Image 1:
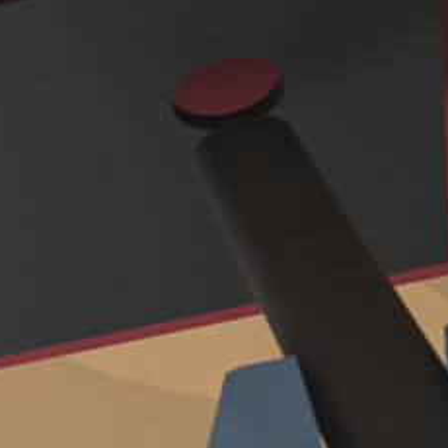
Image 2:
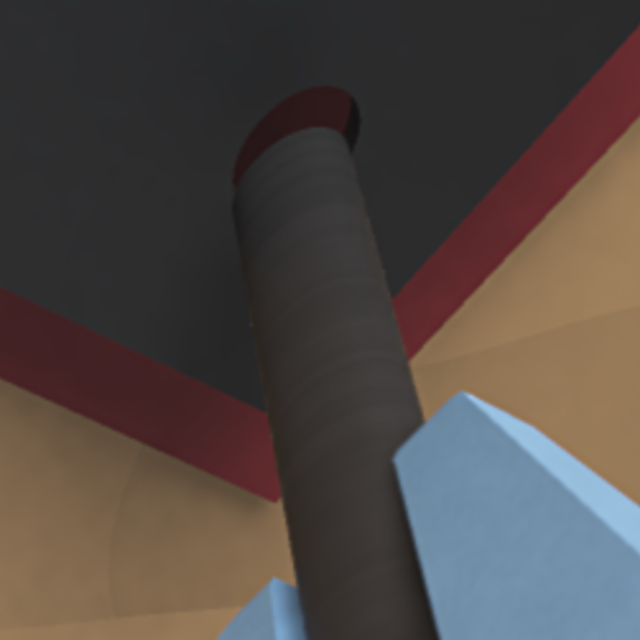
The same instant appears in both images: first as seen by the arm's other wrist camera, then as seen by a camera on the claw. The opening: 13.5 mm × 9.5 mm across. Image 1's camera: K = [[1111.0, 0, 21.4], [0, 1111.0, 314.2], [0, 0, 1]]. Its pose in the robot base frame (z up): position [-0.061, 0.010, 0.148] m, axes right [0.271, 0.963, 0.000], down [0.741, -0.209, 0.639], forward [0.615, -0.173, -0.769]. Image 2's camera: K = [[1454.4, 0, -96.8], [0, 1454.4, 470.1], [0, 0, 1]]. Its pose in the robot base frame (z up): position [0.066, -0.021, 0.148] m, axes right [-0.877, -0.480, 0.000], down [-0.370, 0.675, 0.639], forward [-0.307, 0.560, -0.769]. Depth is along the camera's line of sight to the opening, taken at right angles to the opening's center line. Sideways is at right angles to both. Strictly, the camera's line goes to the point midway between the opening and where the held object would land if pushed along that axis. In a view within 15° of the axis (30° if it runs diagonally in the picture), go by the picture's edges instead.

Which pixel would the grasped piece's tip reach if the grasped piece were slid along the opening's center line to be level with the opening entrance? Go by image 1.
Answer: (232, 113)
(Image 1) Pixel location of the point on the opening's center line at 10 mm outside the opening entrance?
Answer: (241, 137)
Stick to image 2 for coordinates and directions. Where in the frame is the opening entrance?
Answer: (295, 152)
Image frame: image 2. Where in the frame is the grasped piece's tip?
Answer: (289, 183)
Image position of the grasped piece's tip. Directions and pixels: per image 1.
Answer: (242, 147)
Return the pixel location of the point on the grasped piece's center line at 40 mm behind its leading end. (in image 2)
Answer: (369, 539)
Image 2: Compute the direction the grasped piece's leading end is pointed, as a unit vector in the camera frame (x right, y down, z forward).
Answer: [0.05, -0.72, 0.69]
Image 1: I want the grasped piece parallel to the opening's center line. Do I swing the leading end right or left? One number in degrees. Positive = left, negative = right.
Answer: -7
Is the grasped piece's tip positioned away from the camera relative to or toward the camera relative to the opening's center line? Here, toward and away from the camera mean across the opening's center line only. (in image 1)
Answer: away
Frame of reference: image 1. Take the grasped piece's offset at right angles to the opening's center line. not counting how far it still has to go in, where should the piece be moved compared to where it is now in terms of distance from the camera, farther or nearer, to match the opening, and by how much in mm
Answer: nearer, 2.7 mm
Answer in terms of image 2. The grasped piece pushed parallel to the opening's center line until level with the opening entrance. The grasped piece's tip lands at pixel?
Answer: (271, 139)
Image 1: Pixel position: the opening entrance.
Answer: (228, 94)
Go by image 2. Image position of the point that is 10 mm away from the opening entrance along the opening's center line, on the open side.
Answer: (320, 208)
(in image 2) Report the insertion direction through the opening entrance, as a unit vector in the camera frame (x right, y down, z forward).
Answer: [0.00, -0.64, 0.77]
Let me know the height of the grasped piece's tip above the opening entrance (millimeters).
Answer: 8.0 mm
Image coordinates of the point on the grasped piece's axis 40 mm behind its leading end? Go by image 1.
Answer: (368, 375)
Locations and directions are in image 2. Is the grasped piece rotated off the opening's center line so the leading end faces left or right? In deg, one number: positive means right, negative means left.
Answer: +6
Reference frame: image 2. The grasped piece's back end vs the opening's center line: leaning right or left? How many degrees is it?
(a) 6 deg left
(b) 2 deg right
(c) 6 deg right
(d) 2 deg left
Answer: a
